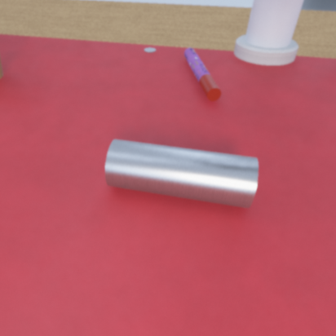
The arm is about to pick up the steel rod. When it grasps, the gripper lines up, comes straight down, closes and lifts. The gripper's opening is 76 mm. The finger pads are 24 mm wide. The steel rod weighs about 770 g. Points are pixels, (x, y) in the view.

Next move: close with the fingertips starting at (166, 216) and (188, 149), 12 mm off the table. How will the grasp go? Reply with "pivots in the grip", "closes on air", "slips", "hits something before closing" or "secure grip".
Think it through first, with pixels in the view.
Way in: clear.
The fingers overlap it by 24 mm from their tips.
Width at the pads: 36 mm
Once gripped, the pads press on it head-on.
Weight: about 770 g
Center of mass: (179, 172), 1 mm horizontally from the middle of where it's gripped
The pads can hold that.
Answer: secure grip
